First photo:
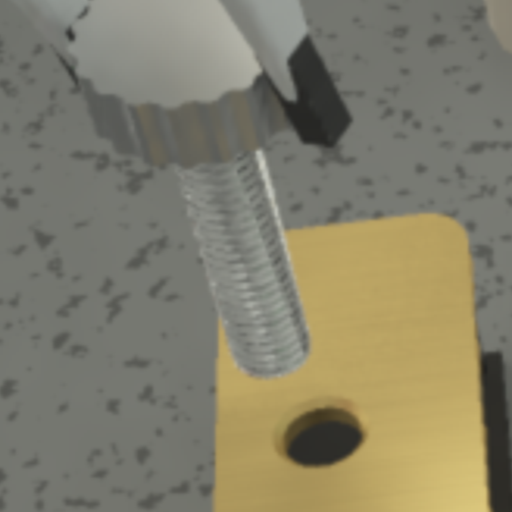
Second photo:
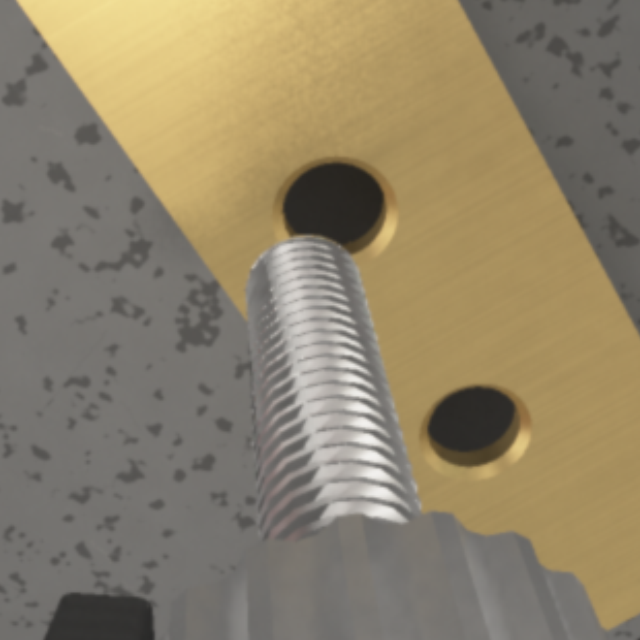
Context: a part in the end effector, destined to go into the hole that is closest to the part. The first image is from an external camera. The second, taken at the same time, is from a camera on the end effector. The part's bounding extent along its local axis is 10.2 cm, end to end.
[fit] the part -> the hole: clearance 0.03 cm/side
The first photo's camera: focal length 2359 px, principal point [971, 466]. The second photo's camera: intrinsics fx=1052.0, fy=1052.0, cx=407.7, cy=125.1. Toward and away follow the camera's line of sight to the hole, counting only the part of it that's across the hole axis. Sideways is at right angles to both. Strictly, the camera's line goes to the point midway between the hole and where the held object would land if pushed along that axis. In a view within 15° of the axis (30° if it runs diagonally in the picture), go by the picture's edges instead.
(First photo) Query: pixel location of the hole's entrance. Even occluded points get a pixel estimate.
[321, 431]
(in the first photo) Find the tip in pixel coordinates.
[272, 351]
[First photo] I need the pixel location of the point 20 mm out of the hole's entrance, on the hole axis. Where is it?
[305, 378]
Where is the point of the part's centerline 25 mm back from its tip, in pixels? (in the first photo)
[253, 282]
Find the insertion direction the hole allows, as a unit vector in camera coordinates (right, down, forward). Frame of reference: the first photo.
[-0.01, 0.65, 0.76]
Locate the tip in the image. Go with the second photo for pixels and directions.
[303, 284]
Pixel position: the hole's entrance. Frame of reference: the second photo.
[335, 215]
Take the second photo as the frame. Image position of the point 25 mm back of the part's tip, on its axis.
[316, 366]
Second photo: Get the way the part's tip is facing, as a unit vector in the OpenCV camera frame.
[-0.17, -0.34, 0.92]
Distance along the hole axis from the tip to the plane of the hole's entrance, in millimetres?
28 mm
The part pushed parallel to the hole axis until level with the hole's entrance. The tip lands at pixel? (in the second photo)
[298, 218]
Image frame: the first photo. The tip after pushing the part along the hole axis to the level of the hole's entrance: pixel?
[295, 425]
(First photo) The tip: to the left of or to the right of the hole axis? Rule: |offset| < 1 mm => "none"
left
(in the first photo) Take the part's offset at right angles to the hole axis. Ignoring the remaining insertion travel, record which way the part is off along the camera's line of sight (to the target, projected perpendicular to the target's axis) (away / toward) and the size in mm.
Away, 5 mm
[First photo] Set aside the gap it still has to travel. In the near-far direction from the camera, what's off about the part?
It's too far from the camera.
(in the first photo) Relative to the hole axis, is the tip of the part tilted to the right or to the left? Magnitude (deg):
1° left
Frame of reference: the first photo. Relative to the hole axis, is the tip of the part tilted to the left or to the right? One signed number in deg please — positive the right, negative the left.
-1
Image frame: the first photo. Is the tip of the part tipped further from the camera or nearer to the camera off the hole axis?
further
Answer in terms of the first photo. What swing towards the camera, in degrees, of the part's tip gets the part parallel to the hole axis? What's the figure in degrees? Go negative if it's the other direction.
2
